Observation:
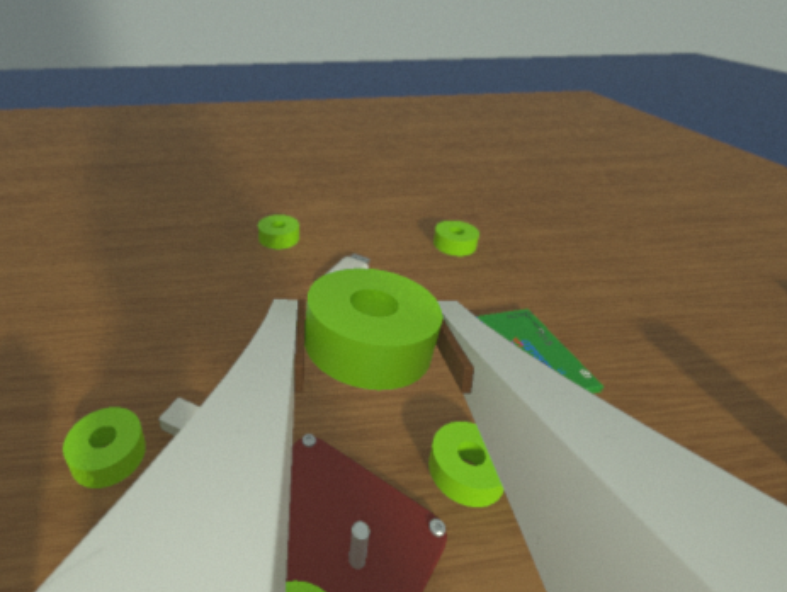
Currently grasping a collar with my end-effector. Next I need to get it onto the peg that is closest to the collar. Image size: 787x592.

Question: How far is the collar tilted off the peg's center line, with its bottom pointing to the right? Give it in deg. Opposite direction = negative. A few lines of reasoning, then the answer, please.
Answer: Bottom at (366, 344)
10 mm back along its center line: (372, 313)
If it were straight, that would be at (369, 315)
The difference has a component of 2.4 px to the right
At about 3.95 px/mm, that's 2.4 / 3.95 = 0.6 mm
Its upper end leans asin(0.6 / 10) = 3° that way, so its bottom points to the left
=> -3
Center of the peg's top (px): (360, 529)
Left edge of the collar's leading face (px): (304, 332)
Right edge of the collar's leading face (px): (431, 356)
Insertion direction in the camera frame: [0.00, 0.85, 0.53]
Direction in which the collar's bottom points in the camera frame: [-0.07, 0.88, 0.48]
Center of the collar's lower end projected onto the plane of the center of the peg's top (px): (349, 521)
